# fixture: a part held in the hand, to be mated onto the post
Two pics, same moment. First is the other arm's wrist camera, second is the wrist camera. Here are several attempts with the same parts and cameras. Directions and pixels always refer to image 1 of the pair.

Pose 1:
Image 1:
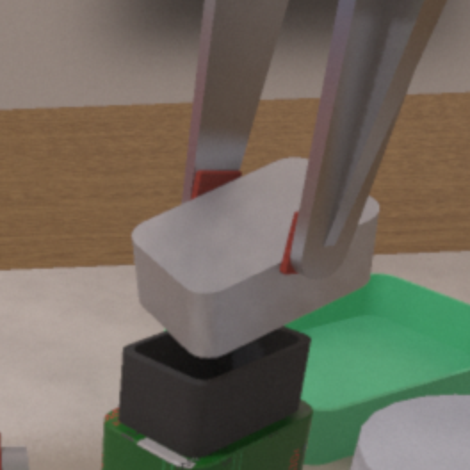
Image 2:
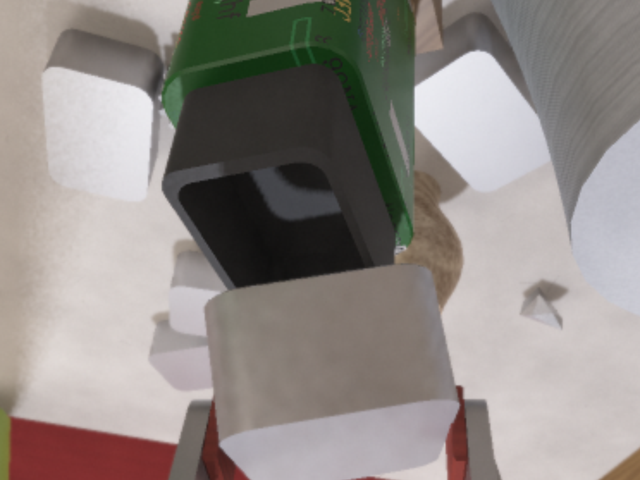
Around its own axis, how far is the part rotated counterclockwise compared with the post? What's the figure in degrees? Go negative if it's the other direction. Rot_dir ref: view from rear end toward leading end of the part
-14.5
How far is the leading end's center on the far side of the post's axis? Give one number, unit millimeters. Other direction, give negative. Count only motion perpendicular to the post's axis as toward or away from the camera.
-6
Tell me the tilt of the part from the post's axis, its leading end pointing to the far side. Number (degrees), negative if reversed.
19.4
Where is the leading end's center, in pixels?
x=251, y=286

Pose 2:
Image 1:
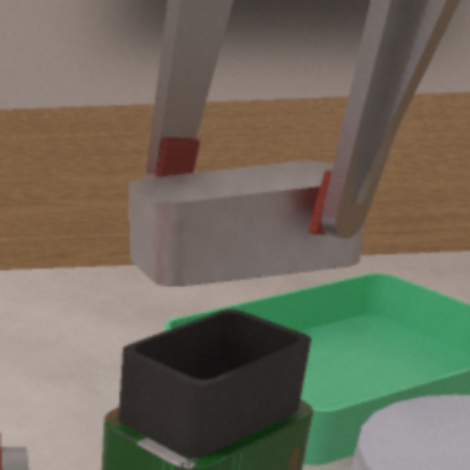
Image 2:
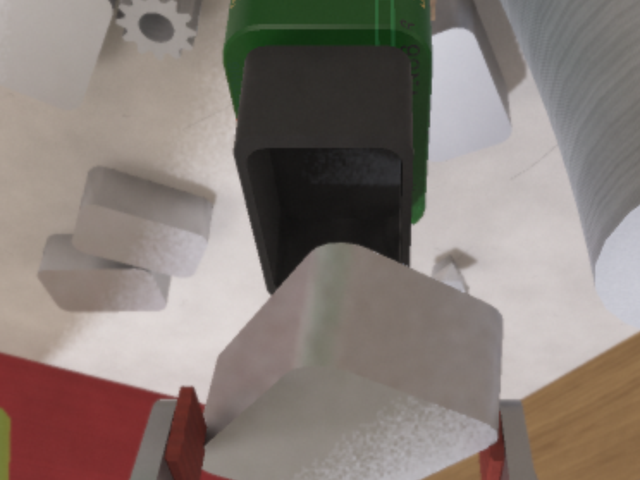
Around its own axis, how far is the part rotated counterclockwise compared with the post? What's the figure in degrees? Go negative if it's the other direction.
-31.1
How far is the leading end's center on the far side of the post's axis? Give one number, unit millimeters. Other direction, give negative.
-2
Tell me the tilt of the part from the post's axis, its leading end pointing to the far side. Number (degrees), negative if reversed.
-3.6
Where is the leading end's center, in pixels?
x=239, y=260
